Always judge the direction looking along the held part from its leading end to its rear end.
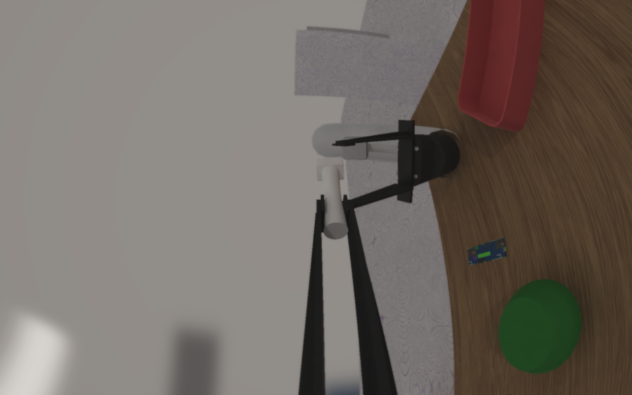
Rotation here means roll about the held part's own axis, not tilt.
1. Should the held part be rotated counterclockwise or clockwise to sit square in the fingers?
Counterclockwise

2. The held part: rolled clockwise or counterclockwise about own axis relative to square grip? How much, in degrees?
Clockwise, 4 degrees
